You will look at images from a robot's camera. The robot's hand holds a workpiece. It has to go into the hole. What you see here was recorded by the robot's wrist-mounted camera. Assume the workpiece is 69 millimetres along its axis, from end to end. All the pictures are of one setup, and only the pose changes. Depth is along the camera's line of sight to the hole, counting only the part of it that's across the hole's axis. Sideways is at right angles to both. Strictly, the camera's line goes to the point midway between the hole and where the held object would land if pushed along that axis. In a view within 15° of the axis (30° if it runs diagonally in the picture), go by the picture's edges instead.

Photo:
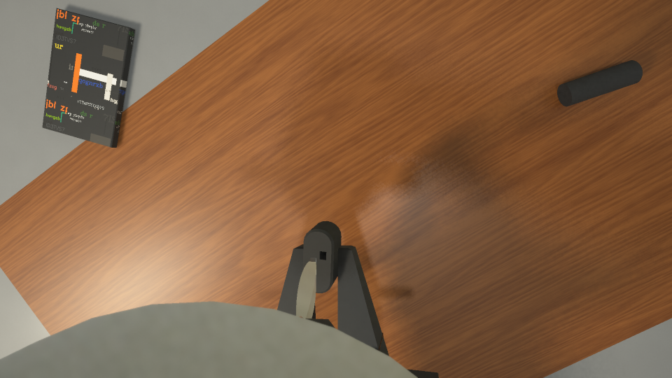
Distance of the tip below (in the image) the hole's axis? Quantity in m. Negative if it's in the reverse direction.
-0.0013
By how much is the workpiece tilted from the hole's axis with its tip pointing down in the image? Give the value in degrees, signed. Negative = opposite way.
-5
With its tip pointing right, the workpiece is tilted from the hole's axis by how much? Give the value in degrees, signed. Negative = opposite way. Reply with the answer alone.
-13
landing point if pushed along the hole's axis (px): x=320, y=252
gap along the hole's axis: 0.0108 m

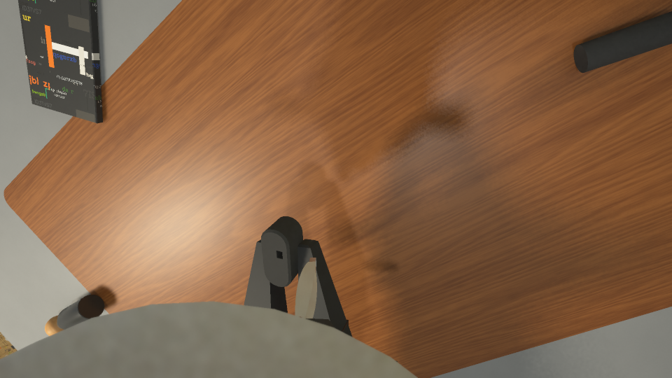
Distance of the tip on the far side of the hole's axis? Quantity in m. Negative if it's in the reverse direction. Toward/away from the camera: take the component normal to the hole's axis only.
-0.0138
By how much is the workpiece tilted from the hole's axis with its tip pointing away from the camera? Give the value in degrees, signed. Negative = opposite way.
+18
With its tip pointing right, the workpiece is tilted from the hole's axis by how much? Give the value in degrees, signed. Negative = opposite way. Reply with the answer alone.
-11
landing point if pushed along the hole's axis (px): x=315, y=258
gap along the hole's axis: 0.0022 m
